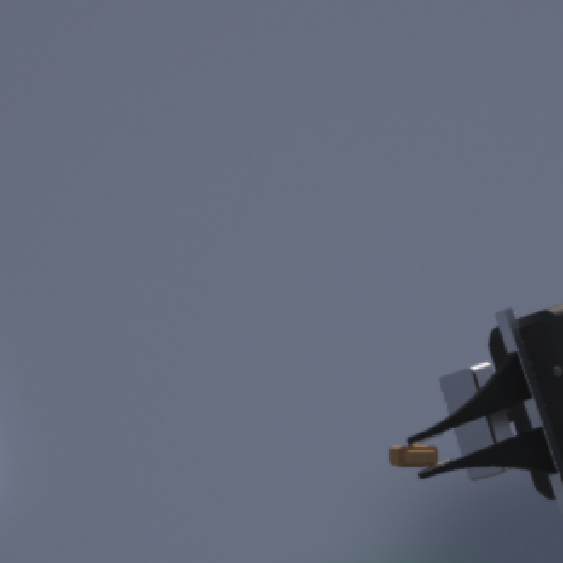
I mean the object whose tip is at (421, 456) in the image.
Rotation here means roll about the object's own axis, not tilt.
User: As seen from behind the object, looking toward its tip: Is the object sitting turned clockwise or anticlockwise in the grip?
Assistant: anticlockwise
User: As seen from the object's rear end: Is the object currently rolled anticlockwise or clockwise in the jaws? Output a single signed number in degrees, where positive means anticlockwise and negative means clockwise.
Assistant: 18
